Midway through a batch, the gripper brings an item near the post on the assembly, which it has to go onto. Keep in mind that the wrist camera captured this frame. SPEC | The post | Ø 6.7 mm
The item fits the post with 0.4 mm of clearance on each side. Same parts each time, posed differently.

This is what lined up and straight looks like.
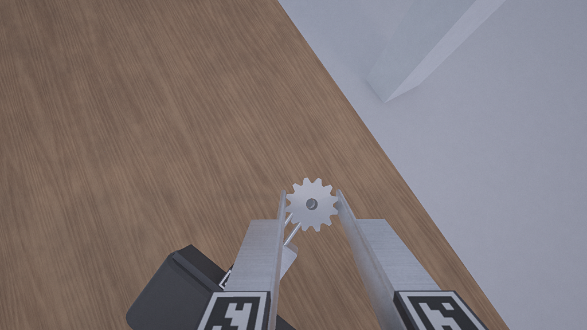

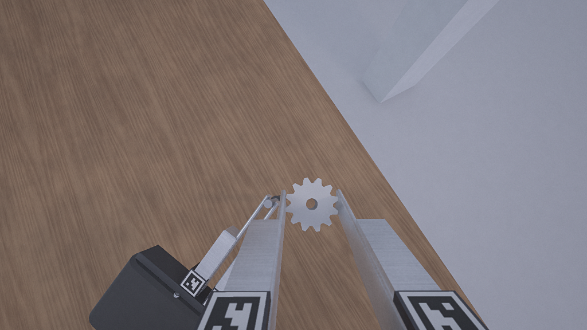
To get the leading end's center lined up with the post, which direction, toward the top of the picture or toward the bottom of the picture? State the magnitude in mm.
1.2 mm down
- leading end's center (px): (309, 202)
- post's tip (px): (267, 203)

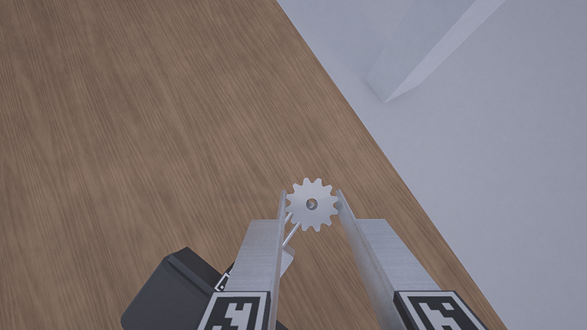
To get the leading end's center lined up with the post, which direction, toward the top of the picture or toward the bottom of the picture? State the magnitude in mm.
1.8 mm down
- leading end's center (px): (309, 203)
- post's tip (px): (305, 204)
